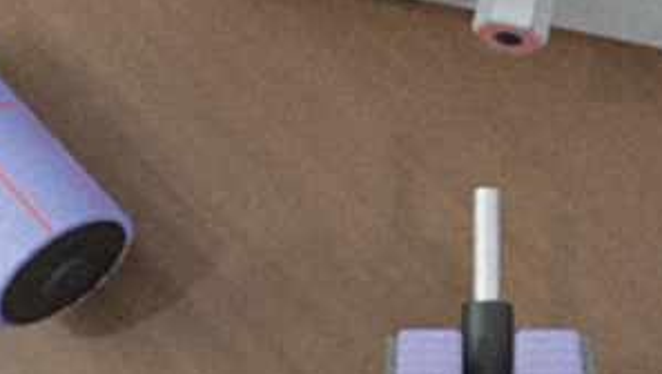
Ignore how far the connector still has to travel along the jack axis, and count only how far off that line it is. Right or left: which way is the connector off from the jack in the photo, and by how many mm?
Right, 2 mm
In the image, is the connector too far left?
No
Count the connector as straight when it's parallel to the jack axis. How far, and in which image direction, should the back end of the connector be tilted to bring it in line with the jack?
11.9° to the left
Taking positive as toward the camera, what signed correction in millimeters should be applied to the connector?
+9 mm
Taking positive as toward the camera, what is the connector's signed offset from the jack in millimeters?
-9 mm
